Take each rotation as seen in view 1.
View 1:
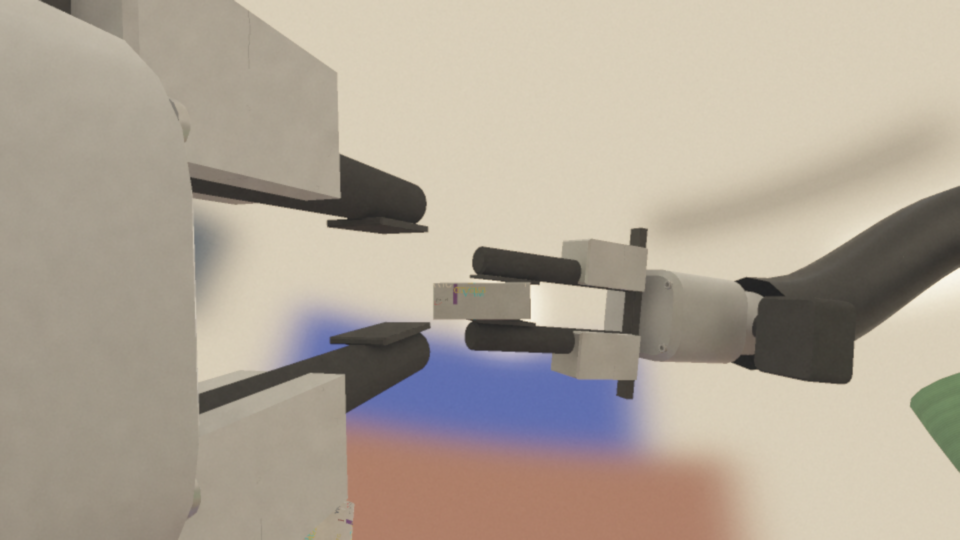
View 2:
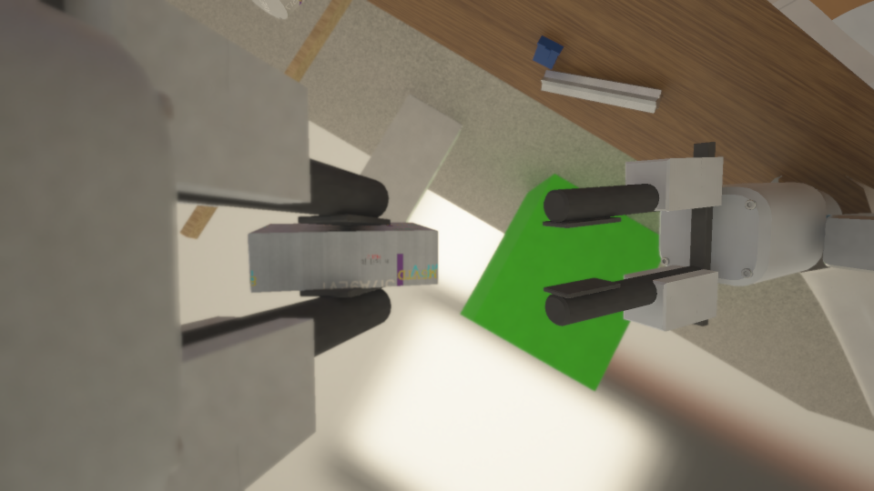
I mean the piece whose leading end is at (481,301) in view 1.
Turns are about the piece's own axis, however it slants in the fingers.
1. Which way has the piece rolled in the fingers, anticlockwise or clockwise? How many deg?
6° anticlockwise
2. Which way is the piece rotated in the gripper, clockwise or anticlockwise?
Anticlockwise
